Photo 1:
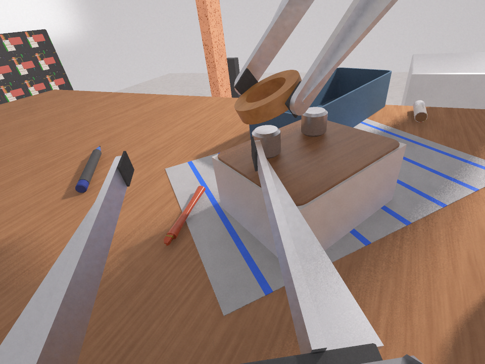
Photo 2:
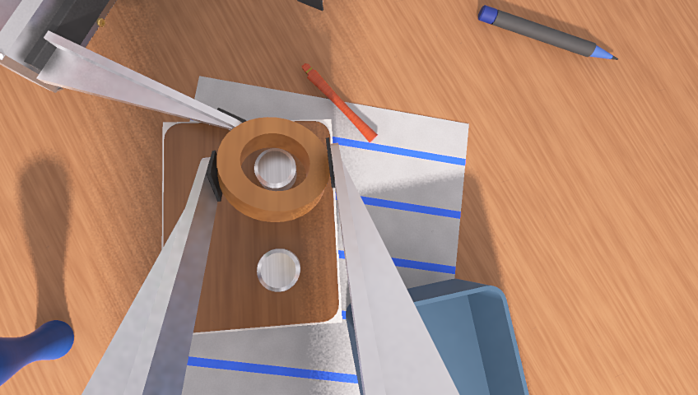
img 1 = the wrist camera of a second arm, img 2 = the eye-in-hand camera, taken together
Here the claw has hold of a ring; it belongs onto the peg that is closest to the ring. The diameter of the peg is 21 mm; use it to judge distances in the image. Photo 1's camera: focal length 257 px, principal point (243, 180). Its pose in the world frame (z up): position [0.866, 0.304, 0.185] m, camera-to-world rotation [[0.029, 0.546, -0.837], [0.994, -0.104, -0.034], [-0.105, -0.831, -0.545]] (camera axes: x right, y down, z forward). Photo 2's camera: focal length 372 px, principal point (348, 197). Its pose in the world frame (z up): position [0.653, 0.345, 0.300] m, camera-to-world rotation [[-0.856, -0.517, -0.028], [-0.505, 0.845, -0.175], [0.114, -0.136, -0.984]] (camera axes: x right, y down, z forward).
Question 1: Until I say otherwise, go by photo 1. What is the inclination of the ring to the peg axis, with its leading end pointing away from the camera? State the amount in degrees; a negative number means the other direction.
5

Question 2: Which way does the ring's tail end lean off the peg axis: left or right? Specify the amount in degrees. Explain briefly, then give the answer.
Leading end at (271, 103)
10 mm back along its center line: (265, 91)
If it were straight, that would be at (271, 89)
The difference has a component of 5.5 px left
At about 1.46 px/mm, that's 5.5 / 1.46 = 3.8 mm
Its tail end leans asin(3.8 / 10) = 22° that way, so its leading end points right
Final answer: 22° left

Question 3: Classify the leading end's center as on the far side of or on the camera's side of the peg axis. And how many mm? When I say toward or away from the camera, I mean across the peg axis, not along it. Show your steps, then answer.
Photo 1: leading end at (271, 103), peg at (265, 129)
Photo 2: leading end at (273, 174), peg at (274, 167)
Let g be the gap along the axis, d the offset away from photo 1's camera, and s the offset to the right in photo 1
s ≈ 5.2 mm
In photo 1 it looks 17.6 mm out along the axis: 0.92 g + 0.38 d - 0.01 s = 17.6
In photo 2 it looks -2.9 mm out along the axis: 0.23 g - 0.82 d - 0.52 s = -2.9
Solving: g = 17.1 mm, d = 5.0 mm
Final answer: 5.0 mm to the far side
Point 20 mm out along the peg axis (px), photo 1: (264, 102)
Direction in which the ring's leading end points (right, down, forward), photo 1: [0.47, 0.70, 0.53]
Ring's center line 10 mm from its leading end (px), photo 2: (275, 162)
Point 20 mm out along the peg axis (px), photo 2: (271, 157)
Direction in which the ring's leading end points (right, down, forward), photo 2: [-0.26, 0.47, 0.84]
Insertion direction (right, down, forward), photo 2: [-0.11, 0.14, 0.98]
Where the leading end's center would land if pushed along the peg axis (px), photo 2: (276, 180)
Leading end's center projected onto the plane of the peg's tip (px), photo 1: (272, 126)

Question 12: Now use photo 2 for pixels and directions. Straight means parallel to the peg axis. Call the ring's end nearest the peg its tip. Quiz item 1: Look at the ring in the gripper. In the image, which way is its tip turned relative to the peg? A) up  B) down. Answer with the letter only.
B
